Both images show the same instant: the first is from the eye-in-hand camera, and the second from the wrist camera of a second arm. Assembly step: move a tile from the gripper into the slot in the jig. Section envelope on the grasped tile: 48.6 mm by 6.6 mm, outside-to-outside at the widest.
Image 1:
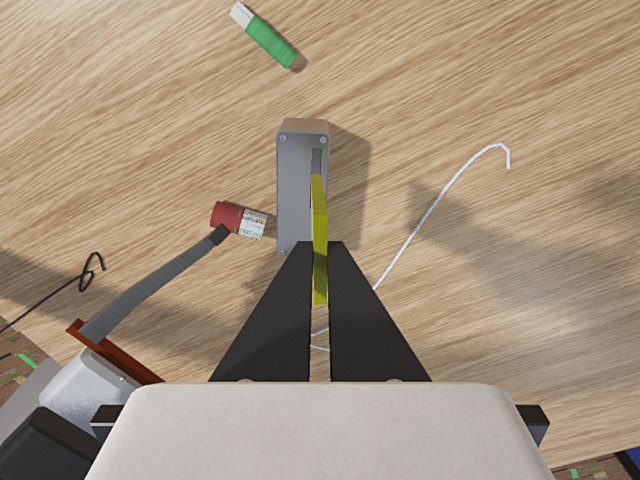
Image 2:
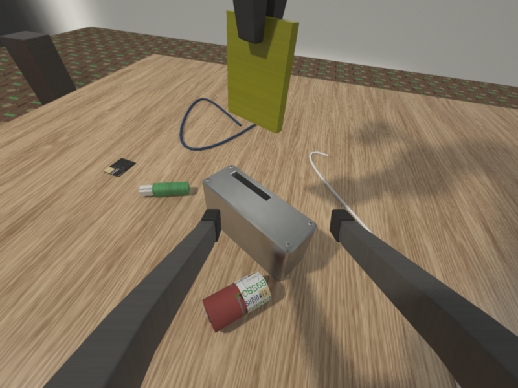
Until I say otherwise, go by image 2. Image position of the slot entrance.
(250, 185)

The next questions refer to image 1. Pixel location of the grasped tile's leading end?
(316, 212)

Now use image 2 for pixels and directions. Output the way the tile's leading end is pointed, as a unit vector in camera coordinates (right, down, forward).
[-0.07, 0.72, 0.69]

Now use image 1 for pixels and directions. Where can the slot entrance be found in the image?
(315, 180)

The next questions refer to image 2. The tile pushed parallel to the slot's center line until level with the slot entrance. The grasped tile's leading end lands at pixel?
(249, 183)

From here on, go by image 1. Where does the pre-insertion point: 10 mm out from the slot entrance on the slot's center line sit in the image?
(315, 184)

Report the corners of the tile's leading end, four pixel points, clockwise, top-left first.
(310, 174), (321, 174), (321, 246), (311, 246)

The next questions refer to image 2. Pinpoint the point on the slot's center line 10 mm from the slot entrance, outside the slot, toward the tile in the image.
(250, 177)

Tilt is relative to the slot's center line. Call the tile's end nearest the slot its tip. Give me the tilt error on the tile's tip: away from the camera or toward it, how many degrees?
Toward the camera, 3°

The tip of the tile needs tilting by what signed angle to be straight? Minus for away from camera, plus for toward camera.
-3°

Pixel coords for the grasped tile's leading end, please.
(253, 120)

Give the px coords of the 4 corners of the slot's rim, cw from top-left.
(230, 174), (235, 171), (271, 196), (266, 200)

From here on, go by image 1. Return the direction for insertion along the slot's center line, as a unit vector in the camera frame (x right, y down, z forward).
[0.00, -0.48, 0.88]

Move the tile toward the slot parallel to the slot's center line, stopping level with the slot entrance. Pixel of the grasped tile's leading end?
(317, 178)

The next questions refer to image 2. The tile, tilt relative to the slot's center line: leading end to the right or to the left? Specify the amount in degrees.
0°

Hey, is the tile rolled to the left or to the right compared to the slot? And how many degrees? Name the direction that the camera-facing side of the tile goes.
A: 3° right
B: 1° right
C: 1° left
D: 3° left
A

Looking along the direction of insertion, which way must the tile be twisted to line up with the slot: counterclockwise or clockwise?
clockwise

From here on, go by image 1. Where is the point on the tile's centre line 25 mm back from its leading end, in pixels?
(317, 229)

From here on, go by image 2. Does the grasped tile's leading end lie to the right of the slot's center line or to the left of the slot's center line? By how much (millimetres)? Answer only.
0.3 mm left

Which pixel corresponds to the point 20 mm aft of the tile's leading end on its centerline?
(255, 93)

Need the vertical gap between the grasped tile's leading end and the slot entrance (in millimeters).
65.6

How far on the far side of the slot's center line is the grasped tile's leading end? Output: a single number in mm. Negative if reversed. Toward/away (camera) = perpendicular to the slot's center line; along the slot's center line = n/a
2.0

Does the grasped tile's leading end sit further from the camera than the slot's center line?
Yes
